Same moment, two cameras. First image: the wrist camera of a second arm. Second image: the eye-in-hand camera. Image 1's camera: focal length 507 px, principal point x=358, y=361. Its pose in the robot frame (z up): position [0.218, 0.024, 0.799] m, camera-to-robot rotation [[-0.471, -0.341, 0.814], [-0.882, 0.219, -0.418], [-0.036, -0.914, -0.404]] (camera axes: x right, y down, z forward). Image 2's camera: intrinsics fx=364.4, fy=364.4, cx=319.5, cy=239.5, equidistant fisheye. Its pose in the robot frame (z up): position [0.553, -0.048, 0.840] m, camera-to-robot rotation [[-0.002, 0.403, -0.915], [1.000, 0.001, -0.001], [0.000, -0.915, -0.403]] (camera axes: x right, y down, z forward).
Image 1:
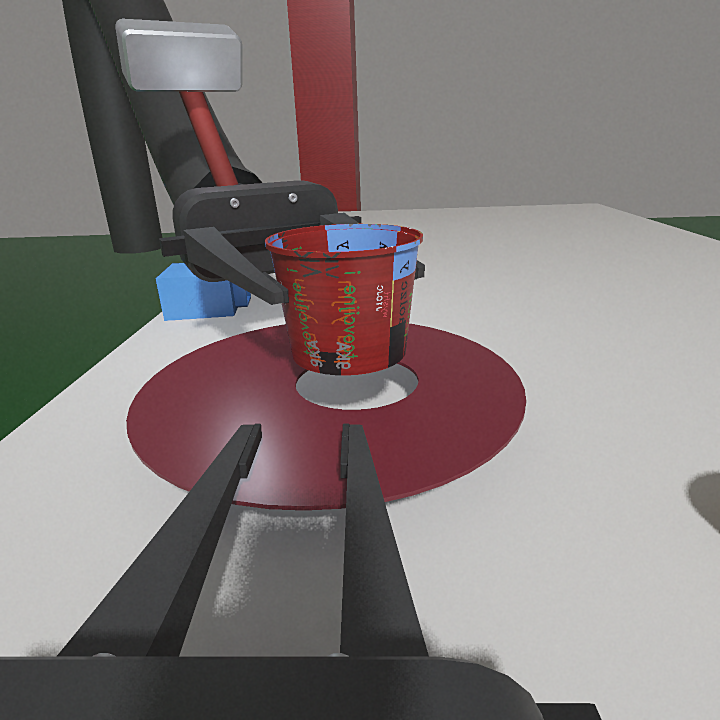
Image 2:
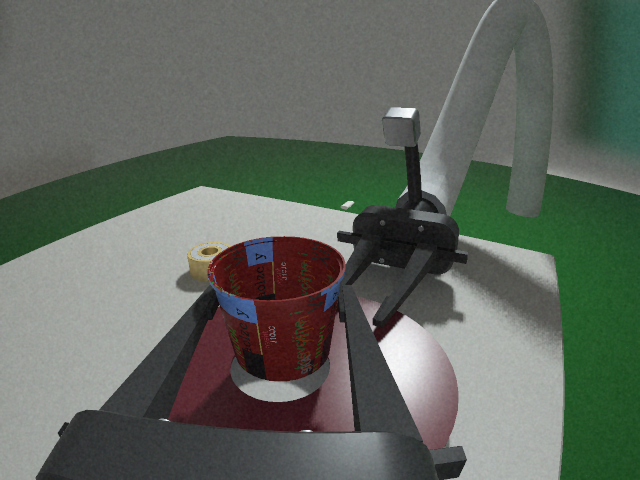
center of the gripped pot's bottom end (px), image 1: x=349, y=351
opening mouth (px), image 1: x=356, y=379
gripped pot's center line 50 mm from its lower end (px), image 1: x=344, y=237
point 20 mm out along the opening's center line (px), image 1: x=355, y=338
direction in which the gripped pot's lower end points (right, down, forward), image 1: [0.03, 0.91, 0.40]
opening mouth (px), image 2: x=279, y=364
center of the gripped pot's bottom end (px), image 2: x=282, y=347
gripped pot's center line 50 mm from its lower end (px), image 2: x=276, y=264
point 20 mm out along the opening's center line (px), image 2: x=277, y=337
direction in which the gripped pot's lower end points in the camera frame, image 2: [0.00, 0.92, 0.40]
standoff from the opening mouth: 13.9 mm
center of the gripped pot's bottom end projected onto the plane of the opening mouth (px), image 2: x=283, y=366
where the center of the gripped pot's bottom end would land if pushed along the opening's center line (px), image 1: x=350, y=379
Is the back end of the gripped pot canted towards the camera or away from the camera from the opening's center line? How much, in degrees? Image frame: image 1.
0°
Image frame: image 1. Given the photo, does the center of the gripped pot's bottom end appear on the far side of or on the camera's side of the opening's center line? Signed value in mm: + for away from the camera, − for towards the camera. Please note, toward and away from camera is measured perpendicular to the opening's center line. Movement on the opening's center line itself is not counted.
+0.4
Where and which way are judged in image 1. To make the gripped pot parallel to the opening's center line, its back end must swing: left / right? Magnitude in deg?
0°
